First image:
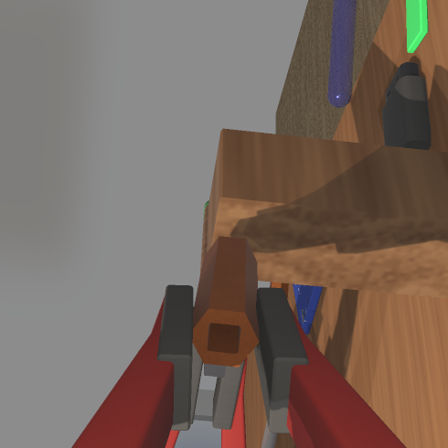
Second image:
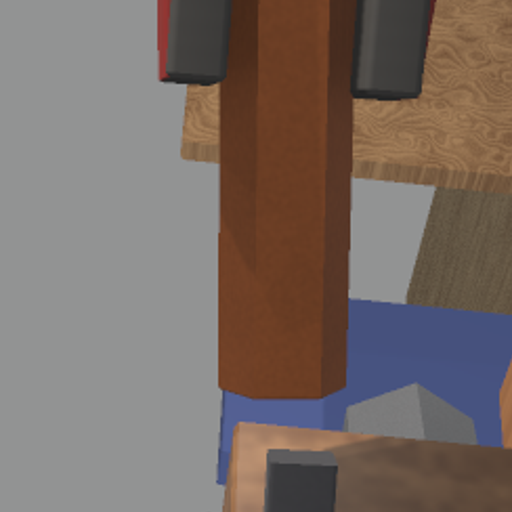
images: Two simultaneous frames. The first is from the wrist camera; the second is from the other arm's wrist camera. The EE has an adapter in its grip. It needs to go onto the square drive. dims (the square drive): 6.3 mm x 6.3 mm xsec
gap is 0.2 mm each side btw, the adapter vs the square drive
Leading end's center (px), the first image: [230, 258]
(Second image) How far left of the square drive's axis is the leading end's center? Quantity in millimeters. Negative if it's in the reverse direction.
+3
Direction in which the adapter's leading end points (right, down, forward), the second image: [-0.01, 0.97, 0.24]
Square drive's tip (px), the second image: [301, 457]
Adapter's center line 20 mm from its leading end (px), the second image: [284, 217]
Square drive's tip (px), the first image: [215, 367]
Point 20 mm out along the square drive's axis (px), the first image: [215, 402]
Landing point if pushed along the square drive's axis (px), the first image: [230, 258]
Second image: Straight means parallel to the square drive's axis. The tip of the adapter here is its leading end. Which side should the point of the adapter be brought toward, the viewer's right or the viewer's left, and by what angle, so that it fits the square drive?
The viewer's left, 3°
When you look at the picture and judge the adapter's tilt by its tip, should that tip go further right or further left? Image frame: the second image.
The tip should go further left.
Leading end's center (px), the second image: [282, 389]
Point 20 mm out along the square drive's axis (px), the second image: [315, 244]
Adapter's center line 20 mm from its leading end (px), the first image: [228, 286]
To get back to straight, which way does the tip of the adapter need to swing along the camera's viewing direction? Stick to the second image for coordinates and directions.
Toward the camera
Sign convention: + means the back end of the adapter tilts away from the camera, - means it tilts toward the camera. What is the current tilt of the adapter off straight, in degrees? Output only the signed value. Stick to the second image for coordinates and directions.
-2
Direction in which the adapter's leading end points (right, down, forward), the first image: [0.08, -0.35, 0.93]
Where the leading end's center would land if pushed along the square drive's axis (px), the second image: [281, 393]
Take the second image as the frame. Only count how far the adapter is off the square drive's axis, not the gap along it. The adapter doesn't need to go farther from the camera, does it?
No, it doesn't.
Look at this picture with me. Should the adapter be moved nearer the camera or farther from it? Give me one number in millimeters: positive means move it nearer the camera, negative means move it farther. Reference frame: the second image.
+35 mm
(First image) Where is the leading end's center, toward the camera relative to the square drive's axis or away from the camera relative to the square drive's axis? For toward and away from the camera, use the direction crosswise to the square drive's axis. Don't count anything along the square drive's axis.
Toward
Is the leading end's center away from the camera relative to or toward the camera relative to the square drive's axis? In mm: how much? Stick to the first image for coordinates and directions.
34 mm toward
